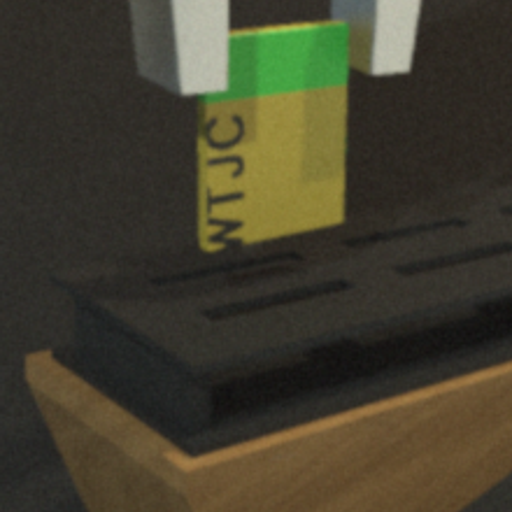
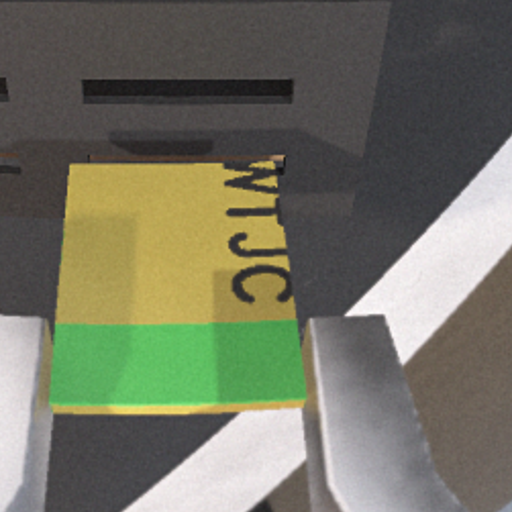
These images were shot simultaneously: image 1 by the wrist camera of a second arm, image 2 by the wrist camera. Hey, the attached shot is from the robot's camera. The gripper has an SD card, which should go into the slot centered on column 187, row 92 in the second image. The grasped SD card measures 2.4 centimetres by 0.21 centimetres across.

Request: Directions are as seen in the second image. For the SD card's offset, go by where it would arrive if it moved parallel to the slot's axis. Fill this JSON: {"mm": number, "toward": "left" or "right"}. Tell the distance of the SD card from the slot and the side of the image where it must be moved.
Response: {"mm": 2, "toward": "right"}
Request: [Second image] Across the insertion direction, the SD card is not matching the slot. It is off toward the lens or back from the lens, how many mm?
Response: Back from the lens, 5 mm.
